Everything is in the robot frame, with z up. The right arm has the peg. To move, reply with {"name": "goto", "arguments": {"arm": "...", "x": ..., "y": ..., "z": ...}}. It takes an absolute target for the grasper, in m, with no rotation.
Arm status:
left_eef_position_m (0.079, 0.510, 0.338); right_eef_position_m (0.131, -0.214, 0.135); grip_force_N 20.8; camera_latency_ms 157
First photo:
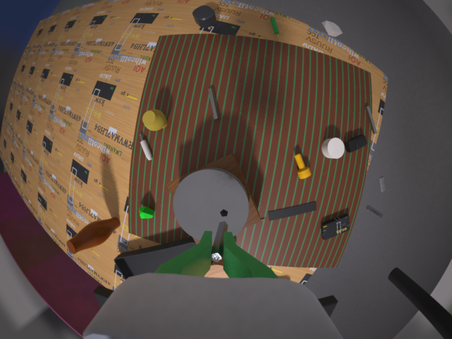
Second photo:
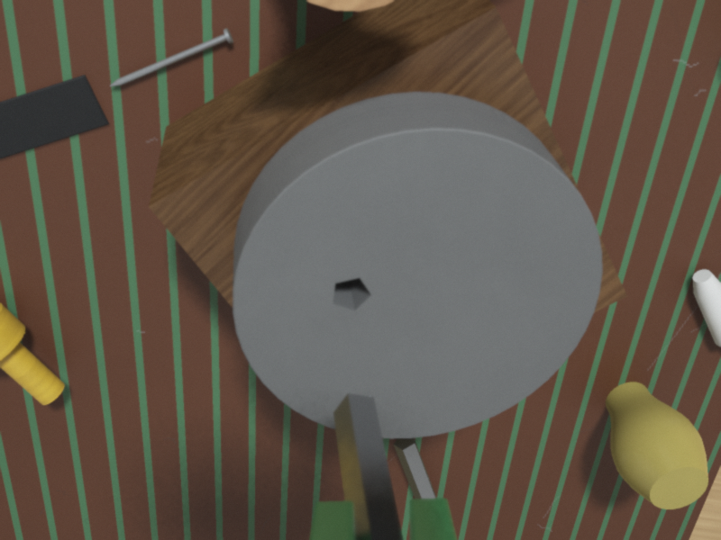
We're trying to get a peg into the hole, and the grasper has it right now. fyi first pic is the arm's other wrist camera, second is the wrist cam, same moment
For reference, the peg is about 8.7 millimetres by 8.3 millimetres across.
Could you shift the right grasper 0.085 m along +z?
{"name": "goto", "arguments": {"arm": "right", "x": 0.131, "y": -0.214, "z": 0.220}}
